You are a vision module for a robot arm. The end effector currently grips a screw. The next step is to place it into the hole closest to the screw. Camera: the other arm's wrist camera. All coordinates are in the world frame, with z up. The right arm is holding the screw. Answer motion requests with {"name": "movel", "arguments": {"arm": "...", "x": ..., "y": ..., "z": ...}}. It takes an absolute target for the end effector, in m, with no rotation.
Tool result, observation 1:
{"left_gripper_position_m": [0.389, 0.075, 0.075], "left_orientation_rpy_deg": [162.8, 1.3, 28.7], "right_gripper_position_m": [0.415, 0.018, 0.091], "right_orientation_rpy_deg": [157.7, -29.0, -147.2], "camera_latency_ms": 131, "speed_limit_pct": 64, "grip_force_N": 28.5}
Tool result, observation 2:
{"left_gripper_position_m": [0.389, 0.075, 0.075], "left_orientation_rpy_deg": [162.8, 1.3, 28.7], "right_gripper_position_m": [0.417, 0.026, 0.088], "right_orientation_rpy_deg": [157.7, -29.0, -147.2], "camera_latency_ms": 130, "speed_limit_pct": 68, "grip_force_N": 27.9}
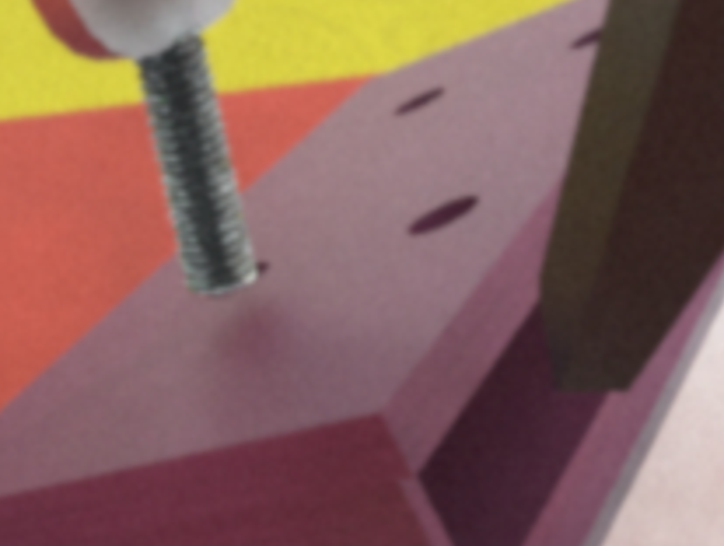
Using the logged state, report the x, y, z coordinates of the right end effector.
[0.417, 0.026, 0.088]

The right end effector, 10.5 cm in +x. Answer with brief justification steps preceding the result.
Now at [0.417, 0.026, 0.088]
Move by [0.105, 0.000, 0.000]
x: 0.417 + 0.105 = 0.522
y: 0.026 + 0.000 = 0.026
z: 0.088 + 0.000 = 0.088
Answer: {"name": "movel", "arguments": {"arm": "right", "x": 0.522, "y": 0.026, "z": 0.088}}
